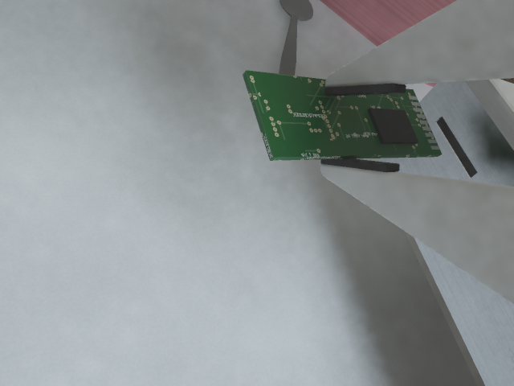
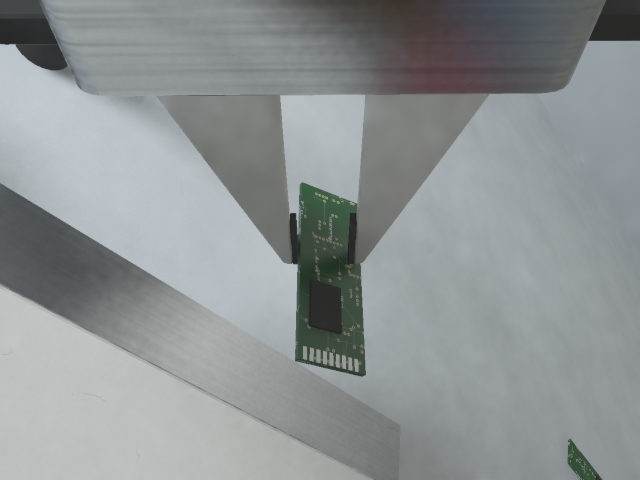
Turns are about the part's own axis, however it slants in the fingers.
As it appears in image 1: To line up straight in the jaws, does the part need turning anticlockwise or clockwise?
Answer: Clockwise
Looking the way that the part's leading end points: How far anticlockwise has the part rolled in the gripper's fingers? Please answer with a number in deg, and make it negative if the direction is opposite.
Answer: 32
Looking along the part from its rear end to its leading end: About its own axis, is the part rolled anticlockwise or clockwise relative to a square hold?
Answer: Anticlockwise
